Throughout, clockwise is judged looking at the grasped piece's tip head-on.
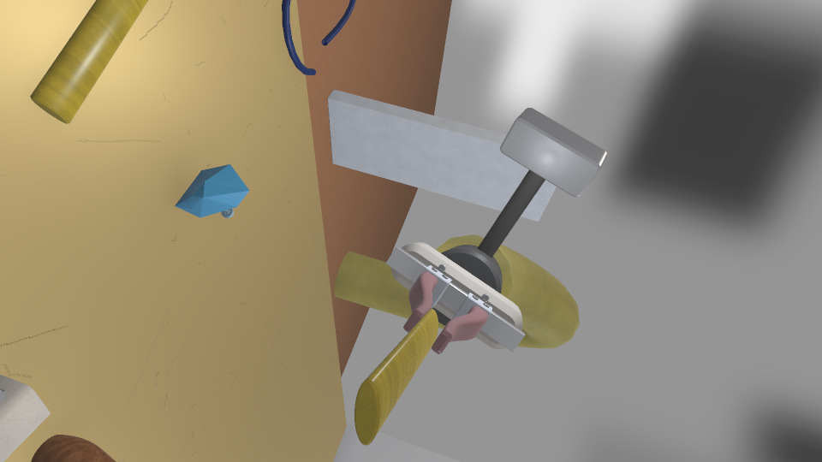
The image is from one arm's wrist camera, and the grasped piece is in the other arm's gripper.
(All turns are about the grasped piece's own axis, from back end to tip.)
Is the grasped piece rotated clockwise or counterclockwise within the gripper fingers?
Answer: counterclockwise
